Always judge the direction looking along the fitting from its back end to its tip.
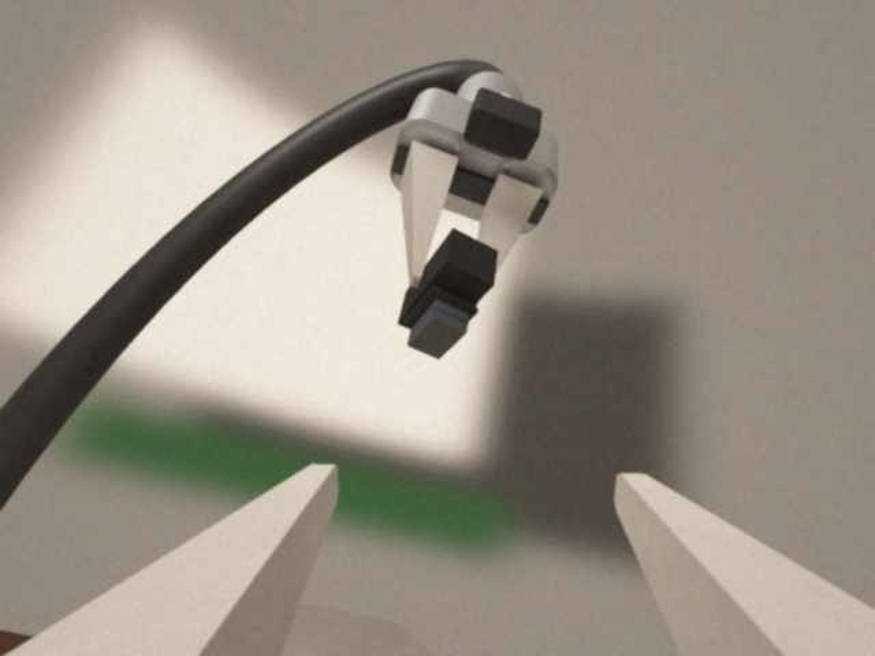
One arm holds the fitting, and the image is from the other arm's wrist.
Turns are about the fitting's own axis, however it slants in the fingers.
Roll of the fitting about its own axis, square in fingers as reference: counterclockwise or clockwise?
counterclockwise
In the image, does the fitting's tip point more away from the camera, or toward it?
toward
